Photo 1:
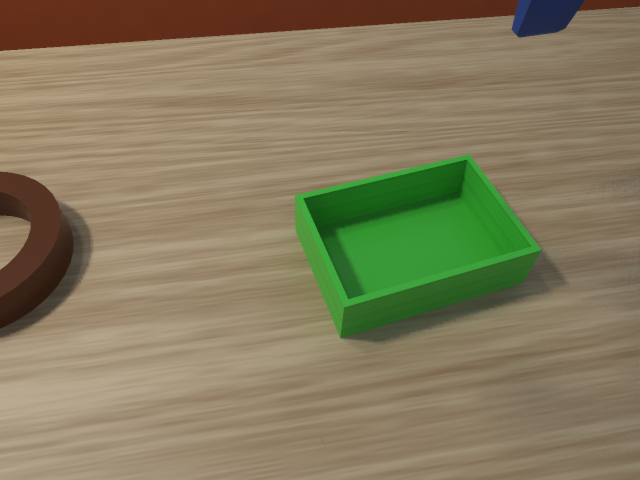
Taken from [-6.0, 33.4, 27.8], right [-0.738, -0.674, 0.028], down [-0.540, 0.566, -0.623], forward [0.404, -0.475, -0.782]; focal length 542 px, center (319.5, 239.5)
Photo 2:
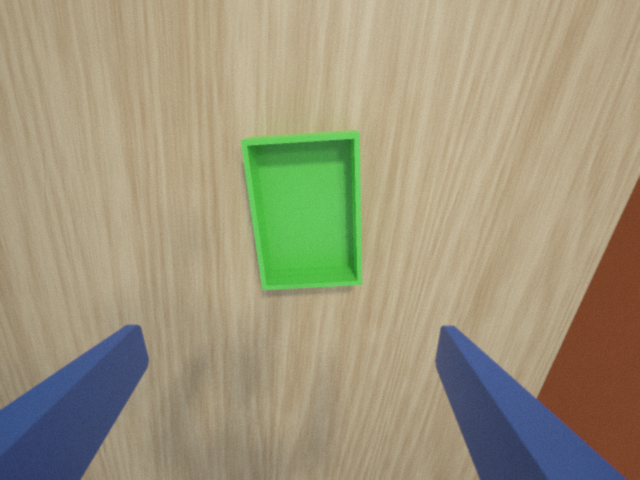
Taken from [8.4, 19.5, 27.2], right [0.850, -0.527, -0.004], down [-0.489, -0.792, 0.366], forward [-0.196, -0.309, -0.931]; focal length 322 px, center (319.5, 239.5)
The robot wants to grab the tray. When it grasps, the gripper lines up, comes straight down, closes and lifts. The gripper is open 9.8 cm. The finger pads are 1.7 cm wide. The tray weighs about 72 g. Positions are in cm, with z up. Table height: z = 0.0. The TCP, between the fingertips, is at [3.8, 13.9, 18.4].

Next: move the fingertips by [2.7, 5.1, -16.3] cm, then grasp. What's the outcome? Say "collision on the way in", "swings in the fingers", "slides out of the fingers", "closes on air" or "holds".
holds
